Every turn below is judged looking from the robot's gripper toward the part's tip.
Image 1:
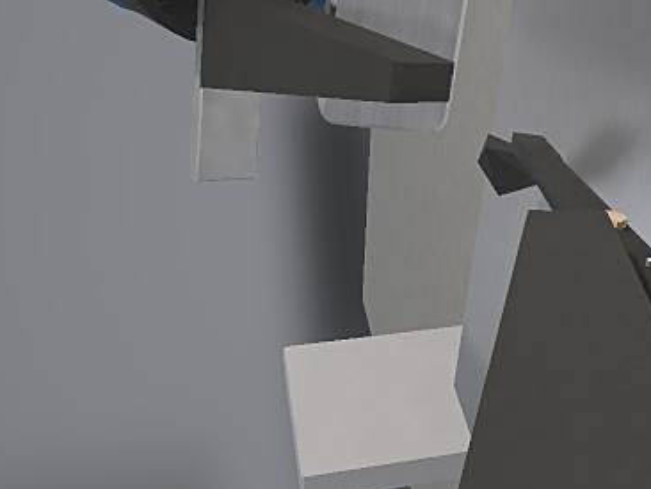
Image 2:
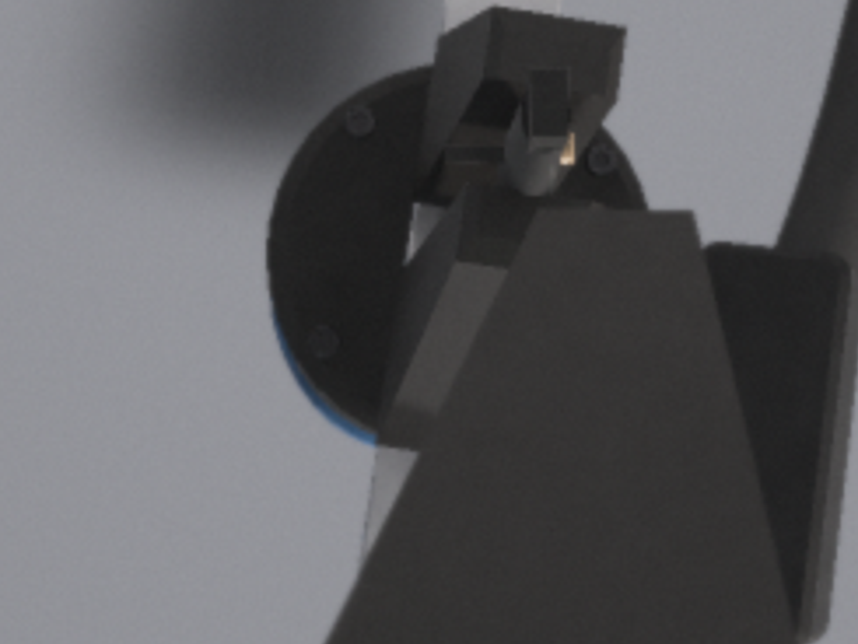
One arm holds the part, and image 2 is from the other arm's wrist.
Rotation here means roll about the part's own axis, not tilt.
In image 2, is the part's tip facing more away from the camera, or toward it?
Toward

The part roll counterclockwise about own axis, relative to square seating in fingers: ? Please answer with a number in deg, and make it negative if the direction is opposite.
-9

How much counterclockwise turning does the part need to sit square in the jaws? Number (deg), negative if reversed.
+9
